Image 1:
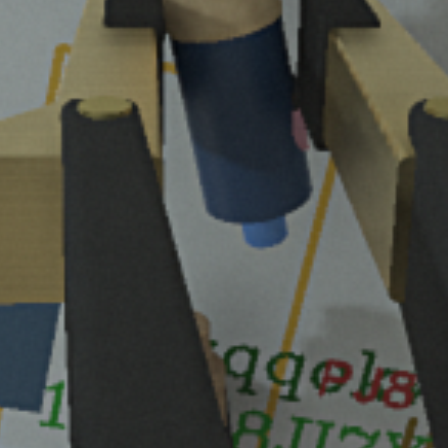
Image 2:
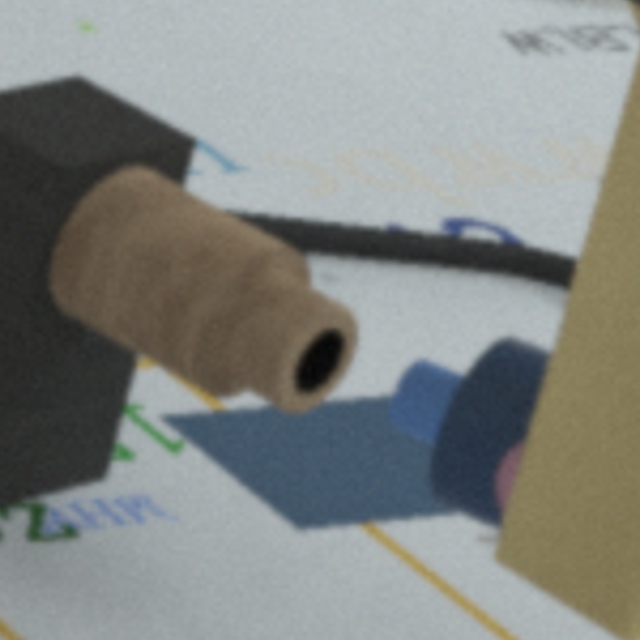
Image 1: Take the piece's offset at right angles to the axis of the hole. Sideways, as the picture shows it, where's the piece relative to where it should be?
Too far right
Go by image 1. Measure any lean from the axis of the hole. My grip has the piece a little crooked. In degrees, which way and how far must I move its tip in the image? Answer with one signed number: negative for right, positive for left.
10°
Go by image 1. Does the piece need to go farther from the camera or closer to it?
Farther from the camera, by 7.2 mm.
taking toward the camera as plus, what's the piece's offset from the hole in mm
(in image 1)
+7.2 mm
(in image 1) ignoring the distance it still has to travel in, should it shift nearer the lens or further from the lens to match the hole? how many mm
further from the lens, 7.2 mm
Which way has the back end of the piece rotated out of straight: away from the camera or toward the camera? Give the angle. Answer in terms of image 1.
Toward the camera, 3°
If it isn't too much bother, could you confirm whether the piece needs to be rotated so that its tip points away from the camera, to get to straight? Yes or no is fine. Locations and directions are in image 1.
No
